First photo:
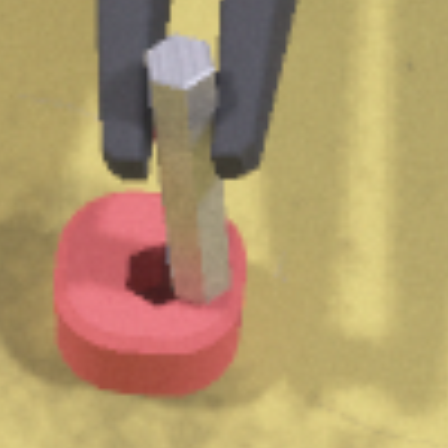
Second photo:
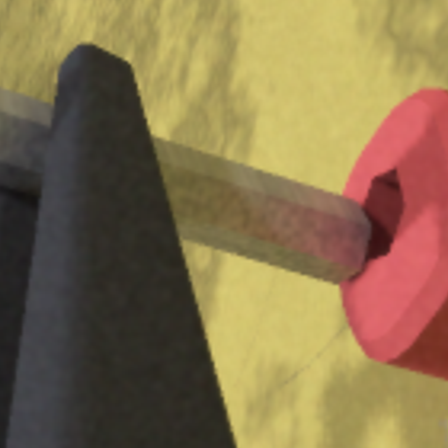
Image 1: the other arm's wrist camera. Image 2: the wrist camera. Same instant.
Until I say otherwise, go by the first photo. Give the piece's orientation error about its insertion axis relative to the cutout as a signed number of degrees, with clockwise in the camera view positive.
-13°

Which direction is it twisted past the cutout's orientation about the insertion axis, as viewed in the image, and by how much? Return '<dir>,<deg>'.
counterclockwise,13

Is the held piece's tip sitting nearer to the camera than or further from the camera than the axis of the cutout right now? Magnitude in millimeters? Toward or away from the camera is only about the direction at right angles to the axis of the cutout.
Nearer, 0.6 mm

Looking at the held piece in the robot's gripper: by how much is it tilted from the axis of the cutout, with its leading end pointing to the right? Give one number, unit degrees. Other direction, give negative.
6

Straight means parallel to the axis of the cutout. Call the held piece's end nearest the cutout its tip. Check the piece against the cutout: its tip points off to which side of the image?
Right

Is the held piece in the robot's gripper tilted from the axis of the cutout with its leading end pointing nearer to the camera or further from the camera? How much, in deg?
Nearer, 5°
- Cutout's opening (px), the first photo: [160, 274]
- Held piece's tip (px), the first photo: [200, 279]
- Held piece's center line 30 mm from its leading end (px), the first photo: [184, 113]
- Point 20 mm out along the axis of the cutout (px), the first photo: [164, 181]
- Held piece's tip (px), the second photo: [350, 243]
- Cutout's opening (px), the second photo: [380, 215]
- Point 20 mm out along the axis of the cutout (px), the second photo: [169, 153]
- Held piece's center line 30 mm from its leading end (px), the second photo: [48, 150]
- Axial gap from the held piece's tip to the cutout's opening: 0.5 mm
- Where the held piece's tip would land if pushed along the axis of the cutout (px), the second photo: [355, 244]
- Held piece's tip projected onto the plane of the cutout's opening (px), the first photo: [200, 281]
